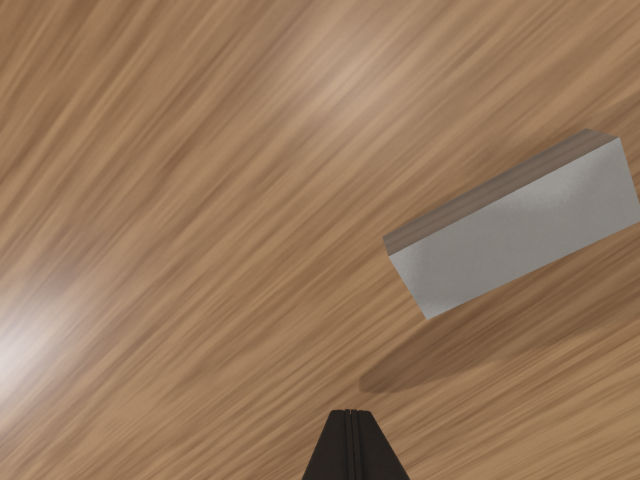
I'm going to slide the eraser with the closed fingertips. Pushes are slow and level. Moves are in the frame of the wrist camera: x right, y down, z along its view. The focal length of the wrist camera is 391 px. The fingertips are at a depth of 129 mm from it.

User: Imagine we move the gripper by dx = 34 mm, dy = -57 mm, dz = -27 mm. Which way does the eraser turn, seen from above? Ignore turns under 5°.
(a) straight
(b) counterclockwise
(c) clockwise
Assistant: c

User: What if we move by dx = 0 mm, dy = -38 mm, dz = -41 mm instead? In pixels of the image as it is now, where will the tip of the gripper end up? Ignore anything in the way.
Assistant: (364, 330)
